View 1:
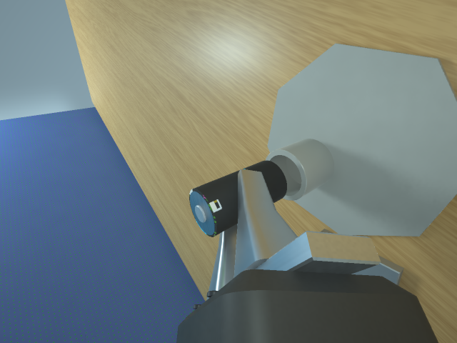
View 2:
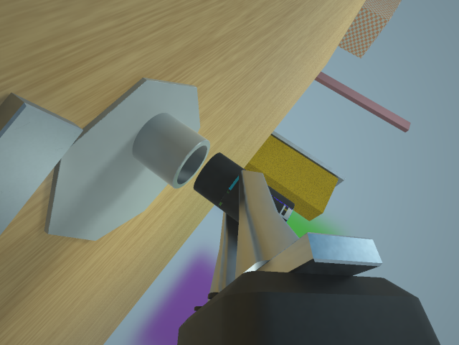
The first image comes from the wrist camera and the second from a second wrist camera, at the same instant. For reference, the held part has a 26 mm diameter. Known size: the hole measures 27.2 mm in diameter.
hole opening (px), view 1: (283, 175)
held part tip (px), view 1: (270, 180)
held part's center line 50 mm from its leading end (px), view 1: (201, 213)
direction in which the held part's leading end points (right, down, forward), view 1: [0.79, -0.31, 0.52]
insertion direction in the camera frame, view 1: [0.79, -0.31, 0.52]
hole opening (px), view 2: (192, 165)
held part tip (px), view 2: (207, 171)
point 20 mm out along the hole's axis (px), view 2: (220, 184)
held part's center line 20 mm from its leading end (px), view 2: (235, 191)
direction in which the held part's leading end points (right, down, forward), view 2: [-0.81, -0.57, 0.15]
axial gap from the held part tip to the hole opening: 9 mm
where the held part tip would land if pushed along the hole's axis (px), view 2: (194, 162)
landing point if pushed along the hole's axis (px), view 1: (280, 175)
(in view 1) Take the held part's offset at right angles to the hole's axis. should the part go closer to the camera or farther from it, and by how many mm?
closer to the camera, 2 mm
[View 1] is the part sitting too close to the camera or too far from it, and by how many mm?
too far from the camera, 2 mm
